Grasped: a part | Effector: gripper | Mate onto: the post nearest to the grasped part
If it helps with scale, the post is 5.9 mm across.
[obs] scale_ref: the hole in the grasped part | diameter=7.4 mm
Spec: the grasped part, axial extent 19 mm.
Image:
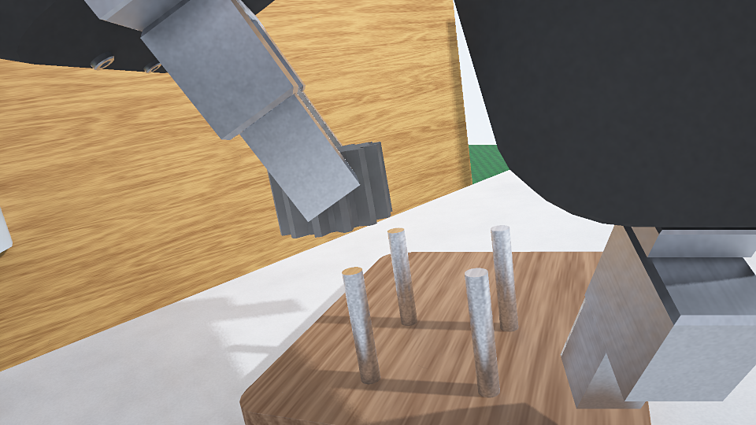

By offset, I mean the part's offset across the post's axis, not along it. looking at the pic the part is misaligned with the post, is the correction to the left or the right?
to the right

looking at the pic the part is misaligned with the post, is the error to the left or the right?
to the left

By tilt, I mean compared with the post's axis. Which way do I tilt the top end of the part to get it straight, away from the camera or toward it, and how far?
Toward the camera, 4 degrees
